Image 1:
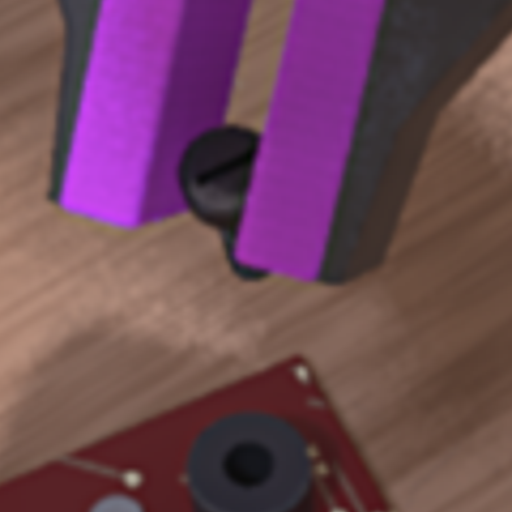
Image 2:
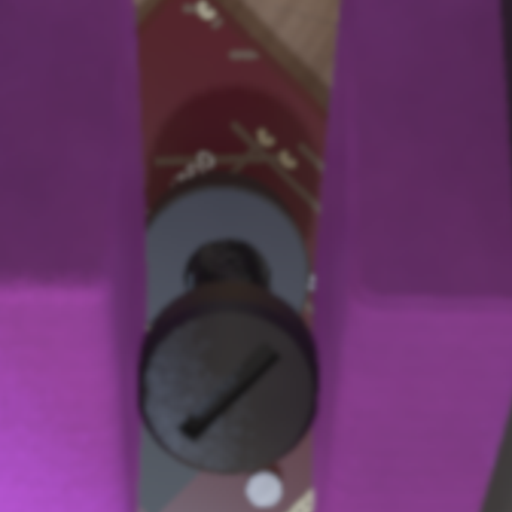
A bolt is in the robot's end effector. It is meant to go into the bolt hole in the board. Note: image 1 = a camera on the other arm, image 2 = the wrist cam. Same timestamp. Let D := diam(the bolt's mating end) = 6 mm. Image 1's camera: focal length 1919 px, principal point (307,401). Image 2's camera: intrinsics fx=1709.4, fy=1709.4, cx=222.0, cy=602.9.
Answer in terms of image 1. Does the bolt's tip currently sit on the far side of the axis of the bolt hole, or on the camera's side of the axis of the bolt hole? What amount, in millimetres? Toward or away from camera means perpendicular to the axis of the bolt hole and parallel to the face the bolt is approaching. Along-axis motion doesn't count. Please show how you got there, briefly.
Tip at (253,261), bolt hole at (248,464)
Gap along the axis ≈ 40.0 mm
Pushed straight in, it lands at (267,426)
Its miss has a component of 36.4 px away from the camera
Scale that way ≈ 6.38 px/mm
Offset = 36.4 / 6.38 = 5.7 mm
Answer: Far side, 5.7 mm
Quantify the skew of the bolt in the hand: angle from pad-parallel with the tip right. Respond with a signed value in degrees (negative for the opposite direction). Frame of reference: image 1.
0
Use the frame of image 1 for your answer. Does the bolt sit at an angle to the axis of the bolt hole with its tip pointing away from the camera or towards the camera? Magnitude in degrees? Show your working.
Tip at (253,261)
20 mm back along its center line: (231,179)
If it were straight, that would be at (244,158)
The difference has a component of 18.6 px towards the camera
At about 7.26 px/mm, that's 18.6 / 7.26 = 2.6 mm
Its tail end leans asin(2.6 / 20) = 7° that way, so its tip points away from the camera
Answer: Away, 7°
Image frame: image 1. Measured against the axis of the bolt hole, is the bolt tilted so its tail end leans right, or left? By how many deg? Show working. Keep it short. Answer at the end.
Tip at (253,261)
20 mm back along its center line: (231,179)
If it were straight, that would be at (244,158)
The difference has a component of 15.3 px left
At about 9.07 px/mm, that's 15.3 / 9.07 = 1.7 mm
Its tail end leans asin(1.7 / 20) = 5° that way, so its tip points right
Answer: Left, 5°
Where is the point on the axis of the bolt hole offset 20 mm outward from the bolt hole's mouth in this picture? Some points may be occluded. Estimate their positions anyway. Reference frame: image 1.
(240,389)
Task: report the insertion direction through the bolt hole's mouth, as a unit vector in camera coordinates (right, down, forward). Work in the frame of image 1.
[0.02, 0.50, 0.86]
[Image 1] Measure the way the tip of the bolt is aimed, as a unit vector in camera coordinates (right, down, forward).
[0.10, 0.38, 0.92]
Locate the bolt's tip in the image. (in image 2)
(230,276)
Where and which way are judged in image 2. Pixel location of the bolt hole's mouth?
(221,277)
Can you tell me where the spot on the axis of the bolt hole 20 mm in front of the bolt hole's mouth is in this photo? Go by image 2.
(223,315)
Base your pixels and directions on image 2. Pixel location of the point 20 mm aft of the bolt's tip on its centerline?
(228,376)
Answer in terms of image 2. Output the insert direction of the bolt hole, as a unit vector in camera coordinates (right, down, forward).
[-0.01, -0.34, 0.94]
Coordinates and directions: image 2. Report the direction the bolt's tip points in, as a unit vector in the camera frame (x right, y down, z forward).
[0.01, -0.48, 0.88]
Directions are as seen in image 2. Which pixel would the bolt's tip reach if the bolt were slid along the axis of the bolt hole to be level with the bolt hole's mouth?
(223,209)
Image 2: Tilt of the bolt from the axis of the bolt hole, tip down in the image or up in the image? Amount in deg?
Up, 9°
